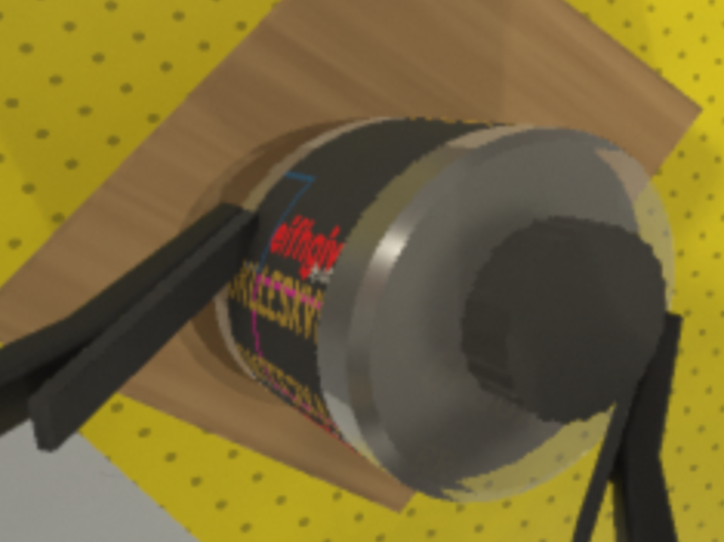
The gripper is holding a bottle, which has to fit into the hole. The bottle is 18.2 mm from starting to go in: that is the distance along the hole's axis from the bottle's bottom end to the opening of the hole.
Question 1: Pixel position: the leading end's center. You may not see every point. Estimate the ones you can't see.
(381, 253)

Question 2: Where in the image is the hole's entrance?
(352, 262)

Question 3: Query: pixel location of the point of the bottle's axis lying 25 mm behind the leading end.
(442, 273)

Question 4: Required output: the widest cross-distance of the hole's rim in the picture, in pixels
326

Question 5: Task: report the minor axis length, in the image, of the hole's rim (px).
261

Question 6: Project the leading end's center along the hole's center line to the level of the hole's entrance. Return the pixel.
(385, 229)

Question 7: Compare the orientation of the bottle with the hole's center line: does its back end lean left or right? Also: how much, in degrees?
24° right

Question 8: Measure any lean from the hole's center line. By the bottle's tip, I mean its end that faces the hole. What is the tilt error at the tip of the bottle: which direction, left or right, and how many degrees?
Left, 24°

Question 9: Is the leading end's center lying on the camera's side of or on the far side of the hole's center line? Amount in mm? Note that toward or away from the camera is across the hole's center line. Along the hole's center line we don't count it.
7.7 mm to the camera's side

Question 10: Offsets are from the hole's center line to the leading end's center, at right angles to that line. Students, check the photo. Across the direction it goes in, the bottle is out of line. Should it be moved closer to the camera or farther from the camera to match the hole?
Farther

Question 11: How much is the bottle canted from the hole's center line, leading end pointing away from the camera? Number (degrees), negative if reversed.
+10

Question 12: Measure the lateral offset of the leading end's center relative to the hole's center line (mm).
9.2
